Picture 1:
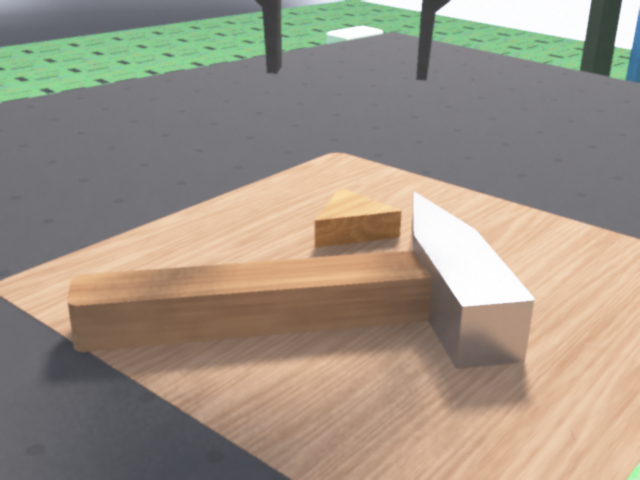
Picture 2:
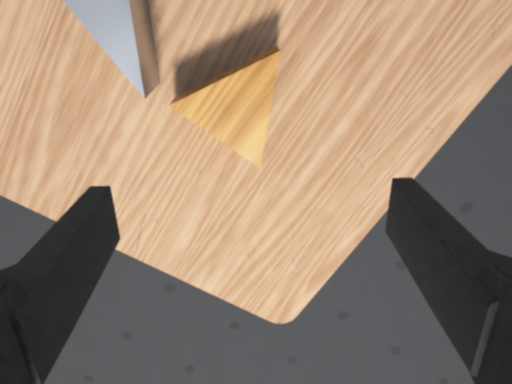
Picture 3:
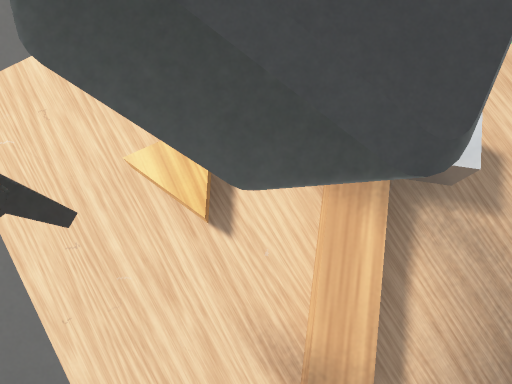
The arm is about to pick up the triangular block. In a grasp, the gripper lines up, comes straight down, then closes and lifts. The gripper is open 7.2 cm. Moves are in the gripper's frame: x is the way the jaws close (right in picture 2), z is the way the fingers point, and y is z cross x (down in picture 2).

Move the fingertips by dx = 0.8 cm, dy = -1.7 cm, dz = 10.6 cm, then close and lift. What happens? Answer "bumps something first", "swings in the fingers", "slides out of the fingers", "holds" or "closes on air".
bumps something first
